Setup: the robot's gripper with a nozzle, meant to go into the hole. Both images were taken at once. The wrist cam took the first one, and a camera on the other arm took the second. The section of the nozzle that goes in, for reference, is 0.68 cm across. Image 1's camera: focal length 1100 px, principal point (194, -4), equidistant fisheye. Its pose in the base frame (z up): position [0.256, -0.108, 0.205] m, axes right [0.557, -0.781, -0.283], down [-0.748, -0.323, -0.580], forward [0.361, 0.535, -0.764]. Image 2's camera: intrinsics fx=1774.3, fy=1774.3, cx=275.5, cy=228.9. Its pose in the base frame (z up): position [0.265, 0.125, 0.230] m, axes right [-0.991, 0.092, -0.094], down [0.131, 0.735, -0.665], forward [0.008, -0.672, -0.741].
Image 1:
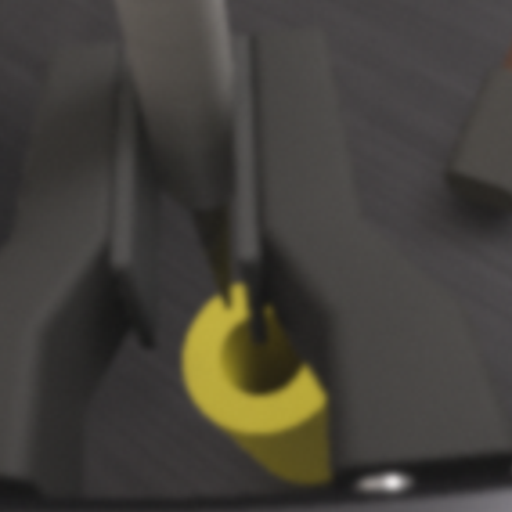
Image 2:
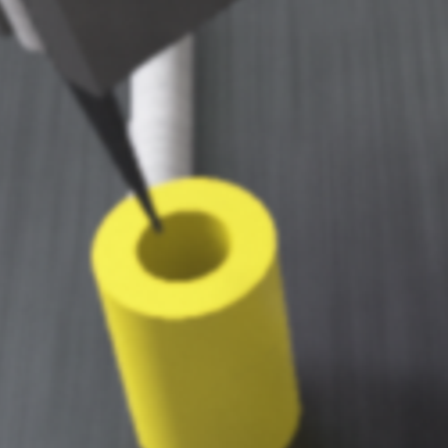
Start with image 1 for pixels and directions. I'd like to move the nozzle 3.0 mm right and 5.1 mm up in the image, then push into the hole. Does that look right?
No. That move goes the wrong way. Swing the nozzle's rear end 10.0 degrees left and 5.7 degrees down in the image, pivoting on its tip. Move the nozzle 3.0 mm right and 5.1 mm down in the image. Then push it straight in.
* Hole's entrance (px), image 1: (262, 354)
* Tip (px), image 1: (228, 305)
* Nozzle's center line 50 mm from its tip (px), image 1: (191, 112)
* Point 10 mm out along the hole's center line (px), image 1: (247, 334)
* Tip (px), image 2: (159, 230)
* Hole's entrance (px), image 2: (183, 245)
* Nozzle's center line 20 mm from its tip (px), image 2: (109, 124)
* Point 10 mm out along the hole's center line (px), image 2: (174, 198)
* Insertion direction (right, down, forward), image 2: [0.09, 0.66, 0.74]
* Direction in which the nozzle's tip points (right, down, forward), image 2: [0.28, 0.69, 0.67]
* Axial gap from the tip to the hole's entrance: 9.8 mm
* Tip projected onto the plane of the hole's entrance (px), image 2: (169, 276)
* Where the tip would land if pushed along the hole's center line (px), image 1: (243, 326)
